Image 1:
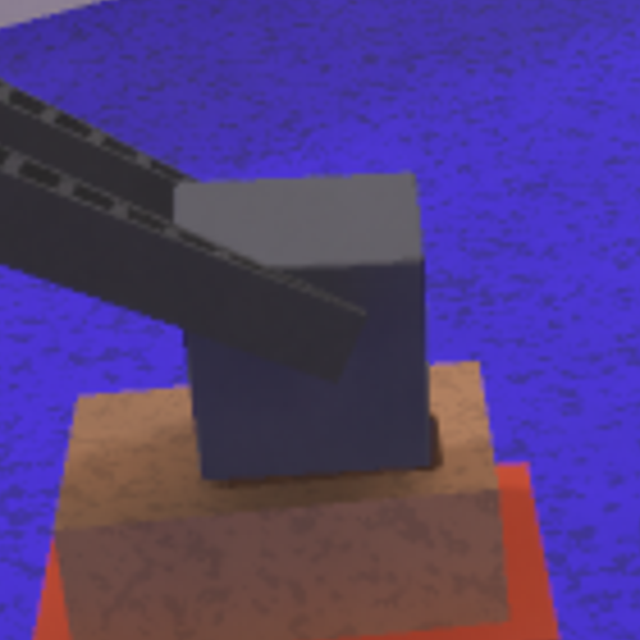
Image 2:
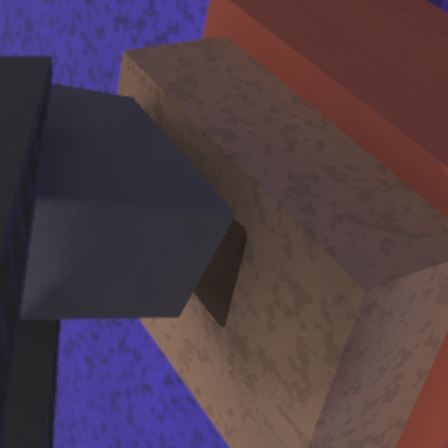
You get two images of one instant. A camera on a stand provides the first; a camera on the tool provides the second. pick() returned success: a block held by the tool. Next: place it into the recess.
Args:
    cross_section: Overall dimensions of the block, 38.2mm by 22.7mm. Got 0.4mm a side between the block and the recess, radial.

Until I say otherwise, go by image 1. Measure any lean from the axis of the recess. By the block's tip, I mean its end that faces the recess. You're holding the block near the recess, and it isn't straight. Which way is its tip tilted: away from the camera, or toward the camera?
away
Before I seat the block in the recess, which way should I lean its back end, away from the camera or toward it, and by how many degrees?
Away from the camera, by 18.9 degrees.
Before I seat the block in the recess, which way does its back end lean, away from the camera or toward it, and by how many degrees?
Toward the camera, by 18.9 degrees.
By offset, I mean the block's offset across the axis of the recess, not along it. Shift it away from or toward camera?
Away
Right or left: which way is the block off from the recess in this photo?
It's off to the left.
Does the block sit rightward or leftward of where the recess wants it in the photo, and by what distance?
Leftward, 2 mm
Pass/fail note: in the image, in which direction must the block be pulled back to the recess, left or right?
Right
